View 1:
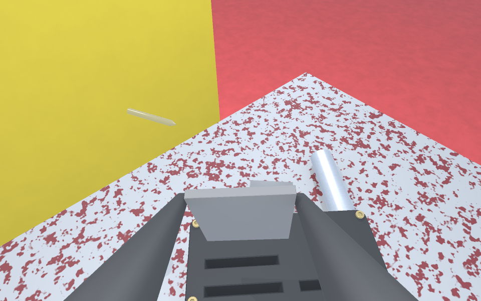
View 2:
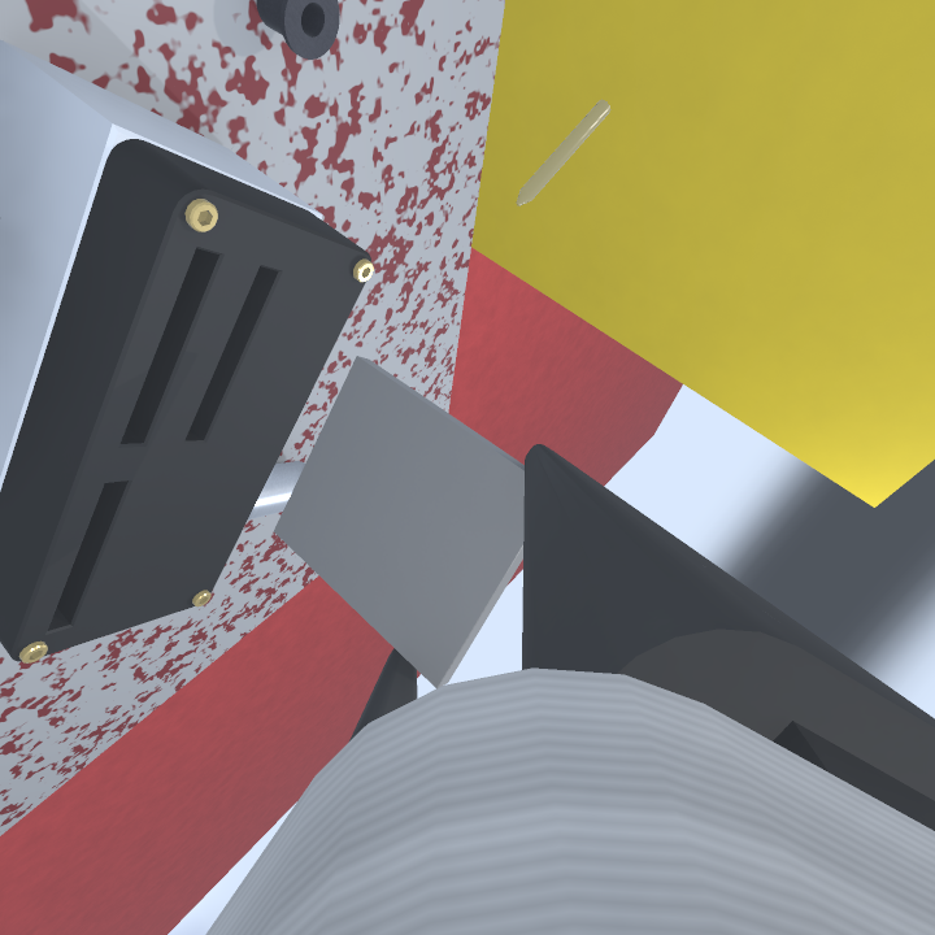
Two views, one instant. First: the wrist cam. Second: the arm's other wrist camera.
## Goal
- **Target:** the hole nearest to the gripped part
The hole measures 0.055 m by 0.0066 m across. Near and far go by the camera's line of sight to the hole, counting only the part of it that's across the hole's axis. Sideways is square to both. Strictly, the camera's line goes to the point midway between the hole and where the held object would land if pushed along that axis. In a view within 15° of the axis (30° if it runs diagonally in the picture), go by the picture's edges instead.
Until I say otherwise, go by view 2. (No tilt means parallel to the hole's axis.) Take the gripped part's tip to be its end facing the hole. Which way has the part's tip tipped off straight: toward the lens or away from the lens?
Away from the lens, by 7°.
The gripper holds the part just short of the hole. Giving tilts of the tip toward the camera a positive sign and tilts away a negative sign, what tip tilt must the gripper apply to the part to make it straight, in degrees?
+7°
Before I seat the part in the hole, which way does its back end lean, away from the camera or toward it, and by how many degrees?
Toward the camera, by 7 degrees.
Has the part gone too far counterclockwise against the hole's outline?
No
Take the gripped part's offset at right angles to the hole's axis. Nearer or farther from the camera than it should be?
farther
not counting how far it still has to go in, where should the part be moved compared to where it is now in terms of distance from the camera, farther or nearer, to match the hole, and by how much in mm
nearer, 5 mm
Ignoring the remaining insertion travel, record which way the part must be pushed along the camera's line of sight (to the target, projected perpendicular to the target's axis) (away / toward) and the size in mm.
Toward, 5 mm
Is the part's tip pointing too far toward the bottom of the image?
Yes
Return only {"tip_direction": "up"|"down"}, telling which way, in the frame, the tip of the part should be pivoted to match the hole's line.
{"tip_direction": "up"}
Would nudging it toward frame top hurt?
No
